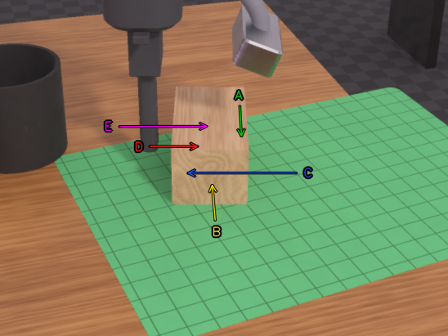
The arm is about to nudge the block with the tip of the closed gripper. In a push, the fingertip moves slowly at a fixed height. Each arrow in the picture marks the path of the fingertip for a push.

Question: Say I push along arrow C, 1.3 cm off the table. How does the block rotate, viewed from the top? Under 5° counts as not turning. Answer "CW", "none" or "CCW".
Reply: CW
